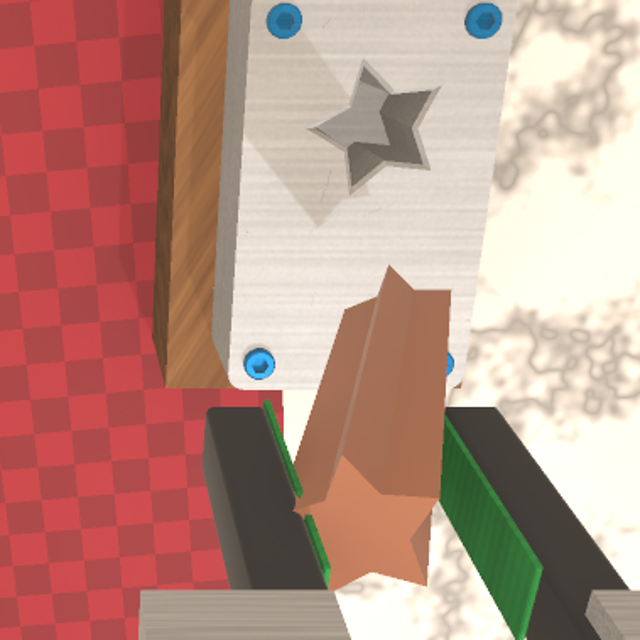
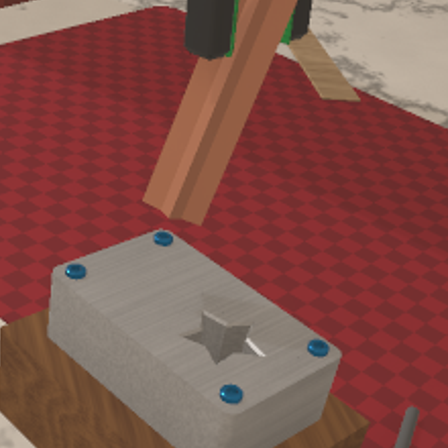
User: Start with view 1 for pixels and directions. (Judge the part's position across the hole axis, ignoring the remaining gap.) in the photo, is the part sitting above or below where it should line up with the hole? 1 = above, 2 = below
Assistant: 2

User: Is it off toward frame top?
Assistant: No

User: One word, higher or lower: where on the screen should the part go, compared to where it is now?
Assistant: higher

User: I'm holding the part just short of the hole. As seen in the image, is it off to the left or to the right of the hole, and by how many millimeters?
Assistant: To the left, 0.7 mm

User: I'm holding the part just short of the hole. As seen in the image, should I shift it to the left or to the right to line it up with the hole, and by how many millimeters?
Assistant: To the right, 0.7 mm

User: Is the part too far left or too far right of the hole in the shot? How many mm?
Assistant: Left, 0.7 mm

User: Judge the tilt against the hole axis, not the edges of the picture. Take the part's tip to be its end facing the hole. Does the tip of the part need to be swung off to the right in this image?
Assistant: No.
